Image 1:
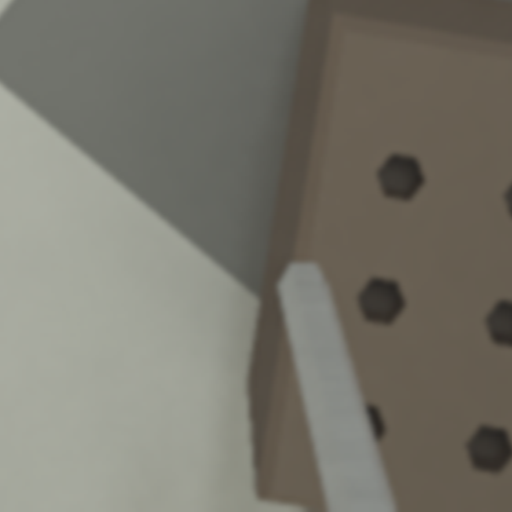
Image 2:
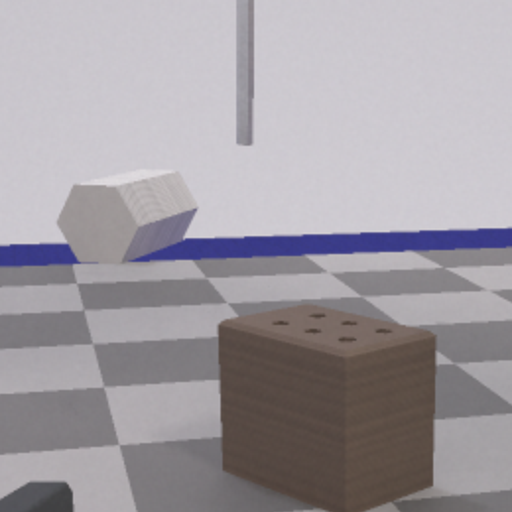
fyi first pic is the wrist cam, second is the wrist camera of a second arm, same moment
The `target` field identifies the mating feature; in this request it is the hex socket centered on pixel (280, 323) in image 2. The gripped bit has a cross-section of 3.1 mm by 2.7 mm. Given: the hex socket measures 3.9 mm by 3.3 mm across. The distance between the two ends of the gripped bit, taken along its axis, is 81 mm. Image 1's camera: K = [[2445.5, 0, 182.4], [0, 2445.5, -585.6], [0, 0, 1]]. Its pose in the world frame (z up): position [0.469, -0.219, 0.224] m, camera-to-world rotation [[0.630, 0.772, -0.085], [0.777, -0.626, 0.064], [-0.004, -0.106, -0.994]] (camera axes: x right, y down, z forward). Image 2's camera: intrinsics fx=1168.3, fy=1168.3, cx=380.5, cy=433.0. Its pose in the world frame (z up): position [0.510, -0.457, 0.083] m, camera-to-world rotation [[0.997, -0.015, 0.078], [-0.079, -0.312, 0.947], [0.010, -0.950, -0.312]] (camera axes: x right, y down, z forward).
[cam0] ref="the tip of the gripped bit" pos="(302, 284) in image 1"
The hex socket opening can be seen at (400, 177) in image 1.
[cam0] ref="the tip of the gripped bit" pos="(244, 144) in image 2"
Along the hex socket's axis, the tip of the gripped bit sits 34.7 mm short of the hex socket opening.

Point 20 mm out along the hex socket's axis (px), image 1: (425, 236)
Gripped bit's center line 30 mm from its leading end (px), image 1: (345, 445)
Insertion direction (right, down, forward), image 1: [0.00, 0.11, 0.99]
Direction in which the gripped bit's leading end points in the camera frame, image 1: [-0.02, 0.09, 1.00]
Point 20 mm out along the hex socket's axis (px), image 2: (279, 221)
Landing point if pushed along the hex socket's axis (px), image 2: (249, 331)
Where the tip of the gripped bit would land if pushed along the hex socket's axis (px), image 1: (282, 172)

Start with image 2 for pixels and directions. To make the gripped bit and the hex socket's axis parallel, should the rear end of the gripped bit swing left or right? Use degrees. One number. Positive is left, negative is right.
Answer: 2

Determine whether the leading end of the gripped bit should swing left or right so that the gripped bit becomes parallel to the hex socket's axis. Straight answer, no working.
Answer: Right

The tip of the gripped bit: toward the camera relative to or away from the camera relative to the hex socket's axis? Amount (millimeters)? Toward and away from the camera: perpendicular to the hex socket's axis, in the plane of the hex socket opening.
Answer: Toward, 6.7 mm
